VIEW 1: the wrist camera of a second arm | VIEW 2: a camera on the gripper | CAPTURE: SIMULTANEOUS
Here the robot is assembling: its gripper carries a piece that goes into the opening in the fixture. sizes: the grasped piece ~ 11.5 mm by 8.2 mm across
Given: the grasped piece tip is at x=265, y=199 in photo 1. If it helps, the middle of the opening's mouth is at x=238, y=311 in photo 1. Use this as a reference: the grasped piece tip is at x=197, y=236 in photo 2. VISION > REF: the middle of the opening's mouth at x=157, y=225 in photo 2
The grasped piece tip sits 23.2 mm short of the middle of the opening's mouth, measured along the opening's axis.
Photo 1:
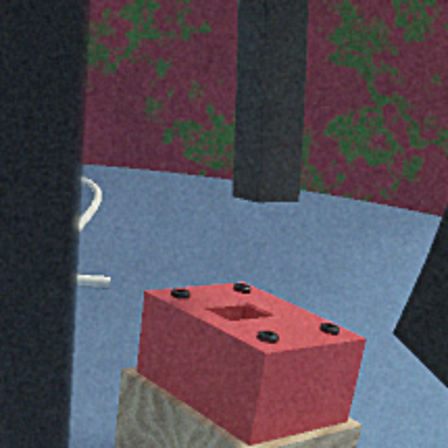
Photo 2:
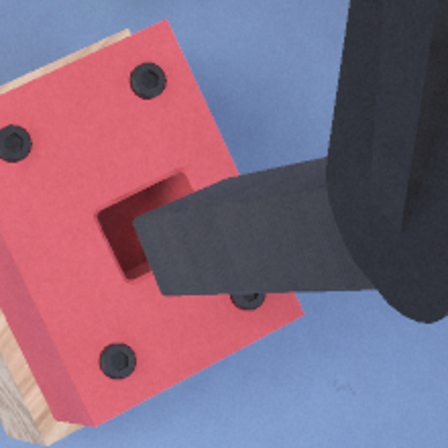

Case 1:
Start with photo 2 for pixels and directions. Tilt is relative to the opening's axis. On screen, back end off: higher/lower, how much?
Lower, 2.7°
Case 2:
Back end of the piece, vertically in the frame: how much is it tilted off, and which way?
2.7°, down
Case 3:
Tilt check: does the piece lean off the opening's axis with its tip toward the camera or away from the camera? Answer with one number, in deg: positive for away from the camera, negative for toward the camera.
-2.8
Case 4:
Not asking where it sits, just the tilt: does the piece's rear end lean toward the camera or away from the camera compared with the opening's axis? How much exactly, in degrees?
Away, 2.8°
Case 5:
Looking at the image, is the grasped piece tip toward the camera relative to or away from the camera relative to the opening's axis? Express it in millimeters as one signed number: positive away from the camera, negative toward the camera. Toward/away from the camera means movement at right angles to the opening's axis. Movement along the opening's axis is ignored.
-4
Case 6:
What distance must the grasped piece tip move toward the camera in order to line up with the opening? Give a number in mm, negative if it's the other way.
-4
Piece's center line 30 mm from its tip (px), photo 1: x=272, y=51
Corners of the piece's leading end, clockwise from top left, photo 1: x=230, y=196, x=273, y=195, x=300, y=202, x=257, y=202
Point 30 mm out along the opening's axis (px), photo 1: x=258, y=166
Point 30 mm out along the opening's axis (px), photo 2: x=255, y=196
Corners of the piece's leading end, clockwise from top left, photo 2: x=131, y=219, x=231, y=175, x=261, y=253, x=162, y=298
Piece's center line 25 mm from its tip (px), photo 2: x=316, y=221
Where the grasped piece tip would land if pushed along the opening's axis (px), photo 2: x=128, y=253
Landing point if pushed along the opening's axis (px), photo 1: x=250, y=307
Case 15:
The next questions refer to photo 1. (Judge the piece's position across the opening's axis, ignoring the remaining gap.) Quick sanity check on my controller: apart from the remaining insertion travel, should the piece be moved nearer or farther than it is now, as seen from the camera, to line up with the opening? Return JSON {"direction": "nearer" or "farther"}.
{"direction": "nearer"}
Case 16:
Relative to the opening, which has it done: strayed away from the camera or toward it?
away
